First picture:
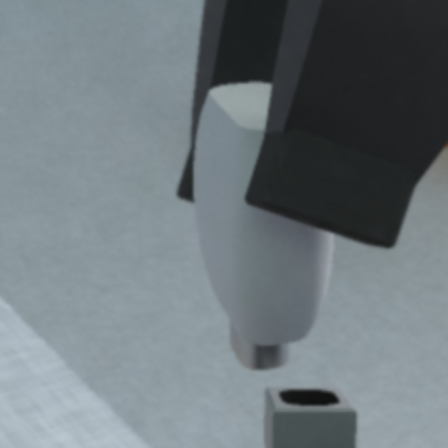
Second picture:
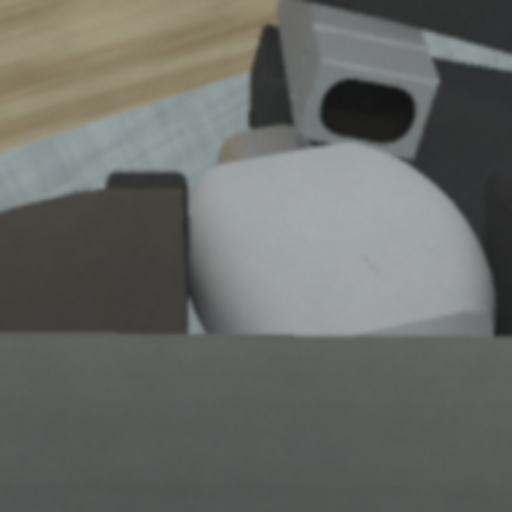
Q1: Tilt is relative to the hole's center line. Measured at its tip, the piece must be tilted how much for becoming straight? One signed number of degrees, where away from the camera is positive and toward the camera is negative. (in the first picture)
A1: -19°
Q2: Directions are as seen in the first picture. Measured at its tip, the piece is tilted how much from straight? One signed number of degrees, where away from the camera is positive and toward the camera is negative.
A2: +19°
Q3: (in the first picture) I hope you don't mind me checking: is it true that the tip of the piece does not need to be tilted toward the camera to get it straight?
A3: No
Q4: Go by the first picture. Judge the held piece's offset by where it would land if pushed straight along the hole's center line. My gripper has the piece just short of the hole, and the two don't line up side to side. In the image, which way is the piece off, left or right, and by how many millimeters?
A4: Left, 7 mm
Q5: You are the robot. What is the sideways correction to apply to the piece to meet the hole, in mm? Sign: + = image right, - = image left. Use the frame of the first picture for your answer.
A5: +7 mm
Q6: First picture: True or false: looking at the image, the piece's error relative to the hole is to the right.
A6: False
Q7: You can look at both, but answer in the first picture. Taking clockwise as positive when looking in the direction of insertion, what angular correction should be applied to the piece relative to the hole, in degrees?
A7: 12°
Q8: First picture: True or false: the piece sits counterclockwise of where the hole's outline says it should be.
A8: True.
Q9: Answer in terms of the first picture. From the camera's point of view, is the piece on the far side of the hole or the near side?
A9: The far side
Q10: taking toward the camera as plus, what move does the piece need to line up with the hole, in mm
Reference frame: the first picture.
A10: +11 mm
